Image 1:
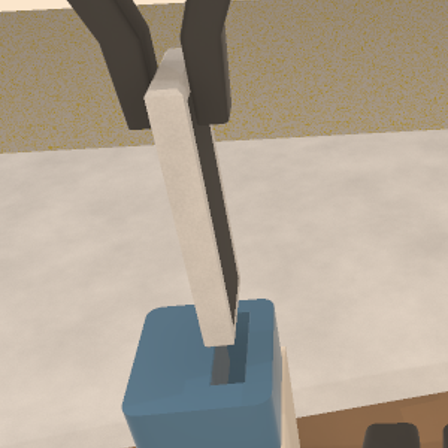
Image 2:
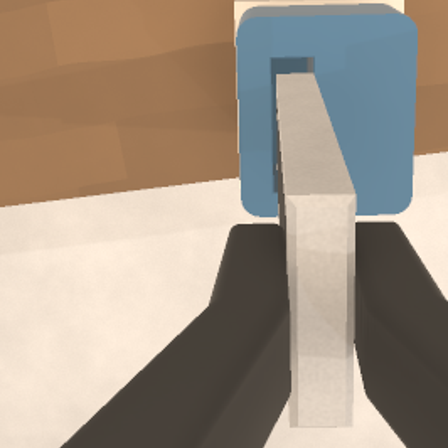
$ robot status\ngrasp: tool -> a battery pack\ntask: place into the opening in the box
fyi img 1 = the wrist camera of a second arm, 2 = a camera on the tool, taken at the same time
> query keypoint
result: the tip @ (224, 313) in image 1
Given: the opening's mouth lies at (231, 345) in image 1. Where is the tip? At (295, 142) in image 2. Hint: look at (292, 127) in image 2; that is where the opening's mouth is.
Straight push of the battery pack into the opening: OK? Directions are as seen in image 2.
Yes. It's lined up and straight, so push it straight in.
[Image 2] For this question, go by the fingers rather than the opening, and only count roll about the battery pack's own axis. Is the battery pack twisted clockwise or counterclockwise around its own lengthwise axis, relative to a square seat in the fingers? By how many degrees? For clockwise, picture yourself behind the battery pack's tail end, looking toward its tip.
0°
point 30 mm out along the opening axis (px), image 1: (218, 286)
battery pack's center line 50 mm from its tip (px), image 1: (200, 200)
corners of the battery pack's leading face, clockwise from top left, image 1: (218, 285), (237, 283), (231, 344), (209, 346)
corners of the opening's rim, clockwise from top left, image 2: (271, 58), (313, 57), (313, 192), (273, 193)
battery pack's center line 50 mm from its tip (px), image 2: (305, 209)
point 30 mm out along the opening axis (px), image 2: (297, 157)
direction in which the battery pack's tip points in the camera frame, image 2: [0.02, -0.25, 0.97]
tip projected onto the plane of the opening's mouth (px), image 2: (292, 127)
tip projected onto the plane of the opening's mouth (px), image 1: (231, 345)
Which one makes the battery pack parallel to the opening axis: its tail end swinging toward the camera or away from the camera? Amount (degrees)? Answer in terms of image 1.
0°
